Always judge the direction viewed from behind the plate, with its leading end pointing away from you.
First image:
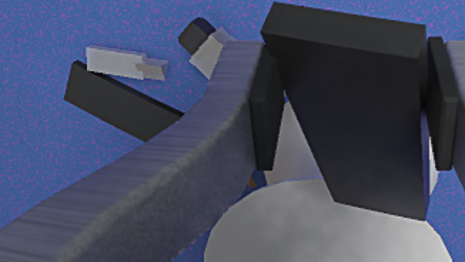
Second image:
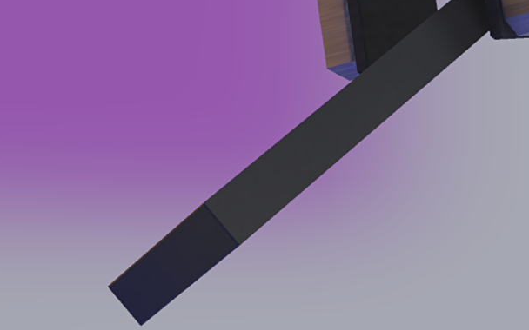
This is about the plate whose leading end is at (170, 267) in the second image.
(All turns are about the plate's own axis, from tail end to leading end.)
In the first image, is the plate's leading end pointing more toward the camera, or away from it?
away

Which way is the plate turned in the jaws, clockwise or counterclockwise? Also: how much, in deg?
clockwise, 16.0 deg
